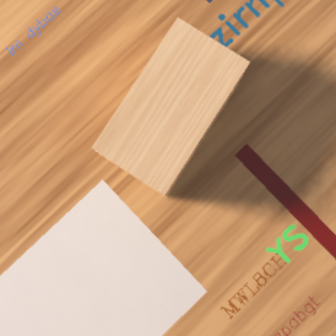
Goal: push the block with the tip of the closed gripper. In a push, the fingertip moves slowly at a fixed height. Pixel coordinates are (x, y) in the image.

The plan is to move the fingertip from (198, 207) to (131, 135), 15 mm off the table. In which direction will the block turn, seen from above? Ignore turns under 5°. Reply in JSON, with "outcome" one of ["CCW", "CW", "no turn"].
{"outcome": "CW"}
